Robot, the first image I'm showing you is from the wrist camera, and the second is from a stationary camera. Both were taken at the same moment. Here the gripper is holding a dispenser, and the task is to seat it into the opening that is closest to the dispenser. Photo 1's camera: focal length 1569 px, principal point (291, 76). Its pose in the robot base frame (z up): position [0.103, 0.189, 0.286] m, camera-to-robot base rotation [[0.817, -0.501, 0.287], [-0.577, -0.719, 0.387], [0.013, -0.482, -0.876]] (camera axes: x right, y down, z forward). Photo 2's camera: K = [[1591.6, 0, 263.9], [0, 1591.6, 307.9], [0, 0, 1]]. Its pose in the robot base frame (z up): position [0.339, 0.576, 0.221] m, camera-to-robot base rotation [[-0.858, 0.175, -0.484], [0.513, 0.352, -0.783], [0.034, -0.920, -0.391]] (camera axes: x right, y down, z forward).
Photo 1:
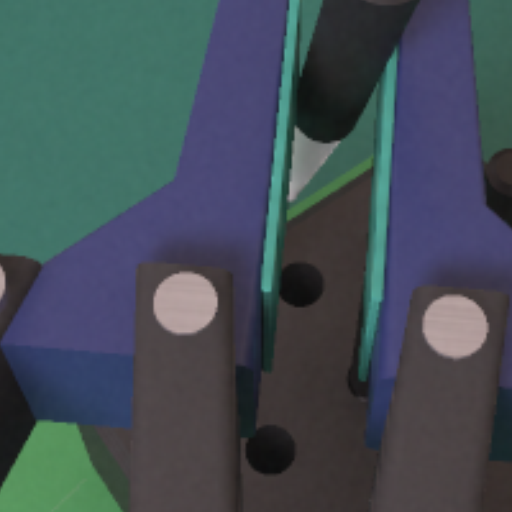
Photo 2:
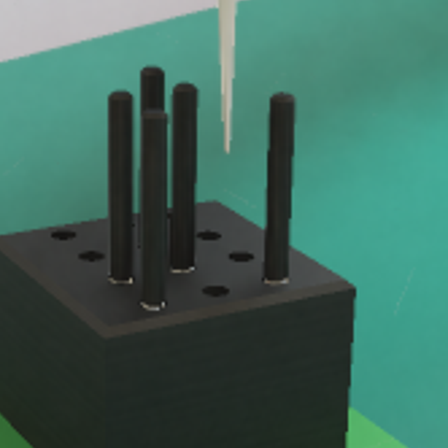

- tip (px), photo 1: (290, 196)
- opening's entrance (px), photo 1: (300, 284)
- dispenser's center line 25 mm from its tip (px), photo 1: (305, 161)
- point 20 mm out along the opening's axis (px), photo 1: (302, 230)
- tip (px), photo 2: (227, 153)
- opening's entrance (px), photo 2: (215, 290)
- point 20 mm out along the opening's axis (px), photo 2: (217, 215)
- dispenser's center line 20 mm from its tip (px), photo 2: (226, 69)
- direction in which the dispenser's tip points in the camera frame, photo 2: [0.00, 0.99, 0.13]
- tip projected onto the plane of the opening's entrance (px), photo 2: (223, 288)
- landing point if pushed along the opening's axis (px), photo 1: (287, 297)
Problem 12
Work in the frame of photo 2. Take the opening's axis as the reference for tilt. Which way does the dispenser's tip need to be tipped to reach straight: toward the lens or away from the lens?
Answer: Away from the lens, by 15.5°.
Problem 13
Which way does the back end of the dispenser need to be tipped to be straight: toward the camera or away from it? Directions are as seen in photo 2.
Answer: The back end needs to be tipped toward the camera.
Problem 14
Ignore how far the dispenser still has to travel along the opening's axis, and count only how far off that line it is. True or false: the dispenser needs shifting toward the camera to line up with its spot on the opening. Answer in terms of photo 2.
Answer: True
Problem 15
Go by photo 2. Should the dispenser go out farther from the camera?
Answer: No
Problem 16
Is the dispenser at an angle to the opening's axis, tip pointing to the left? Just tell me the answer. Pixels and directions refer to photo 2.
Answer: no
